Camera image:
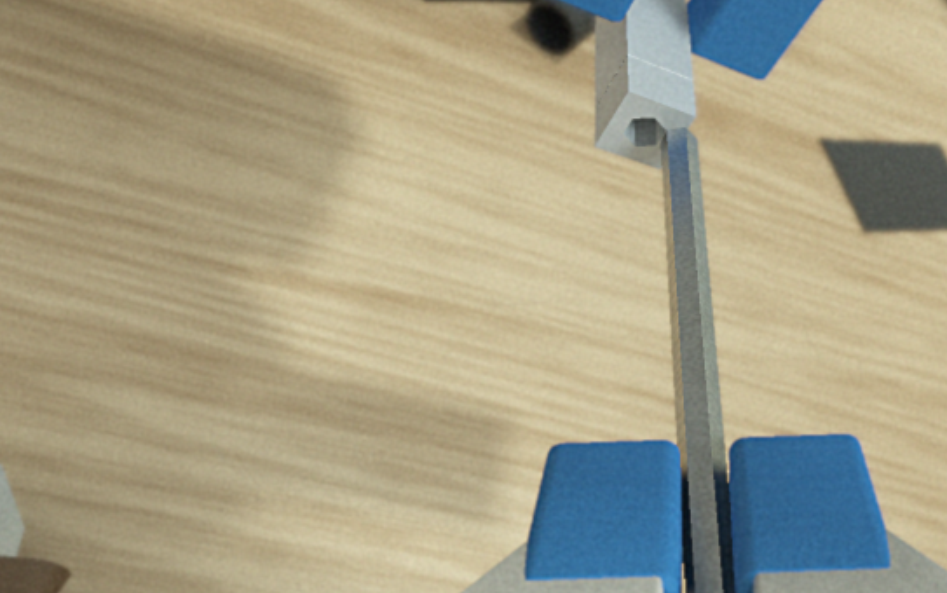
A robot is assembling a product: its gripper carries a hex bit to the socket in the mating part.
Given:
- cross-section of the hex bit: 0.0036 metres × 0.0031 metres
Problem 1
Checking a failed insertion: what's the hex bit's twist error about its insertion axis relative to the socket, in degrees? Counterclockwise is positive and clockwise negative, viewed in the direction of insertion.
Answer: 7°
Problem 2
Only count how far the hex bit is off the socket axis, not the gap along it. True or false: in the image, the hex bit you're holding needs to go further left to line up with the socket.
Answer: True
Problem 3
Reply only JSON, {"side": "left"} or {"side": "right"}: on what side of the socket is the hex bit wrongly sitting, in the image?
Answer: {"side": "right"}
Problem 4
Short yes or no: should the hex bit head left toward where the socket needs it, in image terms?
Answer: Yes
